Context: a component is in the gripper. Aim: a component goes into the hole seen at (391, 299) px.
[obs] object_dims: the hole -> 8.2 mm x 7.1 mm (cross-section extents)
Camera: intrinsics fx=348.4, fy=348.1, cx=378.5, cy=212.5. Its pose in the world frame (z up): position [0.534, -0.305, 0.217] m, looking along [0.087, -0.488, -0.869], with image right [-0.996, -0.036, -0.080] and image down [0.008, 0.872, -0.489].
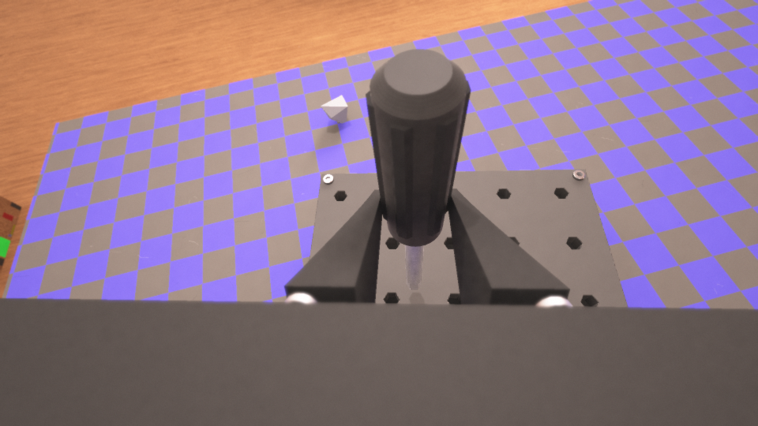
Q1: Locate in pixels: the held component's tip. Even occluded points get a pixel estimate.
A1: (413, 283)
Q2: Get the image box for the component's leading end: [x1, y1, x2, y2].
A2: [407, 278, 419, 289]
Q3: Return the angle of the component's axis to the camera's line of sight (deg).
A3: 18
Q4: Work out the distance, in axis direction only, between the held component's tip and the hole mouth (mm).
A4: 9.1
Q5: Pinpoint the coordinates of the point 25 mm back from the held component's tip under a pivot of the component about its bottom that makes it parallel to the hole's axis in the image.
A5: (414, 266)
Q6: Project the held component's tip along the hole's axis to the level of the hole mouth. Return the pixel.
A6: (413, 289)
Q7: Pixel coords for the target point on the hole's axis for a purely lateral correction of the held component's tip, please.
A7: (390, 294)
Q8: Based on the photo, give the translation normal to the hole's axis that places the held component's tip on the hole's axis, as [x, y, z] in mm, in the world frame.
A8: [11.3, 5.5, 0.0]
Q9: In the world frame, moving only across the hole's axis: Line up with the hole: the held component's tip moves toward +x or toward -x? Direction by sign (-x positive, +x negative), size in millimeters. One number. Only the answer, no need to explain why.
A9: -11.3
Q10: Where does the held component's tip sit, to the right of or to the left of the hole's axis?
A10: right
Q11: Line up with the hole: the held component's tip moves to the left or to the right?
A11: left
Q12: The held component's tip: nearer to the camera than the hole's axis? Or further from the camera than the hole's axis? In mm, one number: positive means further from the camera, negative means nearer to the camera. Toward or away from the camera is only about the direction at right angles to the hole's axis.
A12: 4.7
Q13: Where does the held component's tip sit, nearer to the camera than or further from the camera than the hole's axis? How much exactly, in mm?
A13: 4.7 mm further
